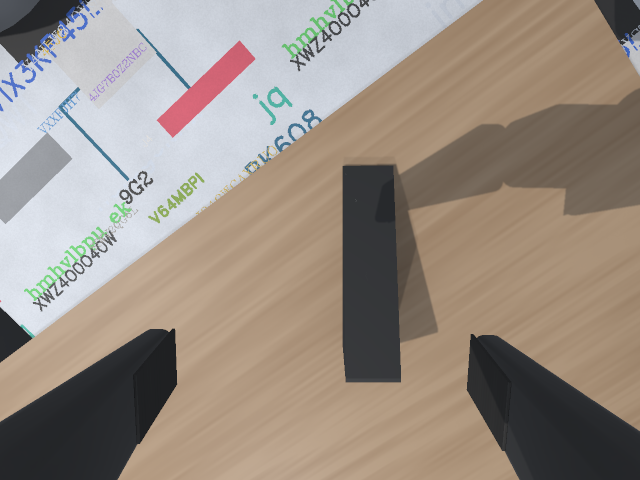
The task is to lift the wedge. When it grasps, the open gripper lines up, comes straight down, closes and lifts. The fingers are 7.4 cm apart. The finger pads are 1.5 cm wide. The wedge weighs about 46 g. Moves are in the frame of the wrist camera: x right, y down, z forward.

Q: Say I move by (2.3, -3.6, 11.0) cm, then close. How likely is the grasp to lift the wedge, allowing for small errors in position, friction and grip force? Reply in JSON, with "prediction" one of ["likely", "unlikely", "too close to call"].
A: {"prediction": "too close to call"}
